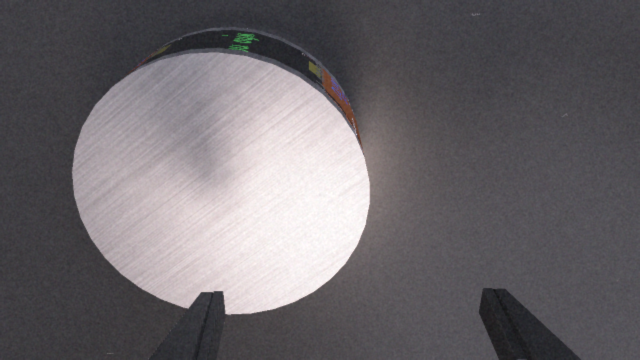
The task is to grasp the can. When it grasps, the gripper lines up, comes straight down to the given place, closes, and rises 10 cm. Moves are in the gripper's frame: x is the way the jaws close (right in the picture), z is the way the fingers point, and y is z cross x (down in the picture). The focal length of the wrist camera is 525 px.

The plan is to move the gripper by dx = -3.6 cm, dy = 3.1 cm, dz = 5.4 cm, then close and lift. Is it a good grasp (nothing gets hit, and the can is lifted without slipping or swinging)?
No.

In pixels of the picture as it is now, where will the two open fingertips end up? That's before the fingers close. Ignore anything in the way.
(153, 273) and (326, 271)

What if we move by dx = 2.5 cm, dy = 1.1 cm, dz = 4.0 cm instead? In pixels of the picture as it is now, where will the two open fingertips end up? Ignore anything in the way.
(322, 245) and (515, 243)

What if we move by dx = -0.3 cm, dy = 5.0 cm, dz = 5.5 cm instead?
(247, 311) and (412, 309)
